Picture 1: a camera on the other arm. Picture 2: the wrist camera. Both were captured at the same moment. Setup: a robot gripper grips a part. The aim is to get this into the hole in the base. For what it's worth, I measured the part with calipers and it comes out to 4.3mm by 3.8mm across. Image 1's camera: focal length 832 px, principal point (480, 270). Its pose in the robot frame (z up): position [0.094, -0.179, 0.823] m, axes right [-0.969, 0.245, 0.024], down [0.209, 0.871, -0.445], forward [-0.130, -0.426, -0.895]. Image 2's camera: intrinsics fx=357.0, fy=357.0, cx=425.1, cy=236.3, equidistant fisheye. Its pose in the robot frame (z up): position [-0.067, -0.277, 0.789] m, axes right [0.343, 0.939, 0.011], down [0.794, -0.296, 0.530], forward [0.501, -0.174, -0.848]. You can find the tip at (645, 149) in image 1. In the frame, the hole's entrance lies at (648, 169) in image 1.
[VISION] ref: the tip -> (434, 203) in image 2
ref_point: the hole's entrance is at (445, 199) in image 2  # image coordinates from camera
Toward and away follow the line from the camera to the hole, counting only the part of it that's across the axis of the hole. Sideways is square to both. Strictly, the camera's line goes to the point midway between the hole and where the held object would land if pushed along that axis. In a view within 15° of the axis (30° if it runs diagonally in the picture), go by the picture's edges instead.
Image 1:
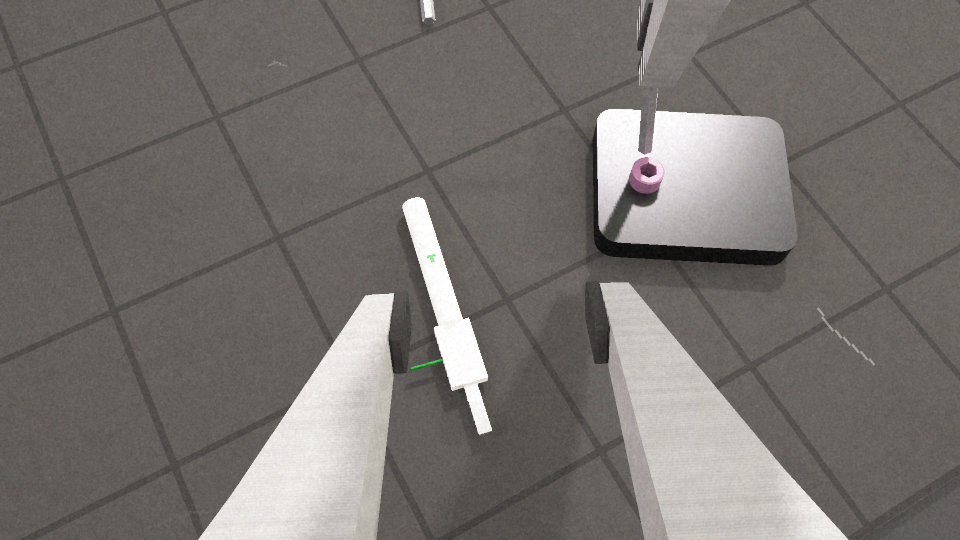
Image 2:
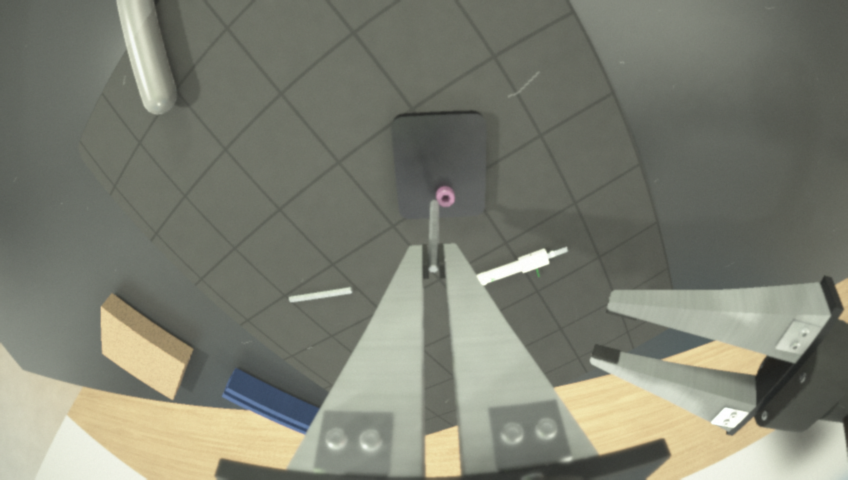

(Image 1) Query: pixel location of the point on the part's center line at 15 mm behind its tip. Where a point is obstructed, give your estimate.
(648, 114)

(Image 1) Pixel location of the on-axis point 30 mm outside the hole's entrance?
(673, 103)

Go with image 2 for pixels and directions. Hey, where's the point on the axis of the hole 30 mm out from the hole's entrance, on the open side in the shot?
(449, 229)

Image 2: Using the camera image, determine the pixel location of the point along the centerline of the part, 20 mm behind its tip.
(434, 228)

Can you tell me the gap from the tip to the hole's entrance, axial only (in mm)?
2

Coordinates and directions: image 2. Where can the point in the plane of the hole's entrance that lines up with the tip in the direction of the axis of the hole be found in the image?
(434, 201)

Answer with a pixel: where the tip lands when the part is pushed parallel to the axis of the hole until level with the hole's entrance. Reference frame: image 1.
(643, 152)

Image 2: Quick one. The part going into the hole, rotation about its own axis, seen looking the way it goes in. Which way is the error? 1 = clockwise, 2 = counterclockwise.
1

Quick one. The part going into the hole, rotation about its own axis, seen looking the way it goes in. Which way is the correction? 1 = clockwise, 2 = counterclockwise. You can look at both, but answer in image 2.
2

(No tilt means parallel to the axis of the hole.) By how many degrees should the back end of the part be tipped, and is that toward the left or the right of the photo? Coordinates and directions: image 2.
3.3°, toward the right.

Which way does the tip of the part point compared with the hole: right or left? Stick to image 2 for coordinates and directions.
Right

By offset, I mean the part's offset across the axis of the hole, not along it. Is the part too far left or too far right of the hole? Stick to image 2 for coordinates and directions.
left

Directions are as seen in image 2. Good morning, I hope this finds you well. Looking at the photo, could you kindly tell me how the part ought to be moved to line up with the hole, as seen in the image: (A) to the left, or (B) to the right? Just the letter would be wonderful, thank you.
B

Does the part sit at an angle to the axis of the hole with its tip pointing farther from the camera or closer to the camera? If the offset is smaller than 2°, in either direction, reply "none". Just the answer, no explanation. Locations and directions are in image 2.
closer

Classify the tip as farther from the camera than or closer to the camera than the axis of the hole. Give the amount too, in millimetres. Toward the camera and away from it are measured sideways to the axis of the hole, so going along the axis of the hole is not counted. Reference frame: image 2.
1 mm farther

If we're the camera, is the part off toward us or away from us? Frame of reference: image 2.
away from us

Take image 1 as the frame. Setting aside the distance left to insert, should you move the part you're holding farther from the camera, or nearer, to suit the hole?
Nearer

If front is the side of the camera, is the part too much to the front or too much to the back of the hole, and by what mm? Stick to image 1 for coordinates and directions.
Too much to the back, 5 mm.
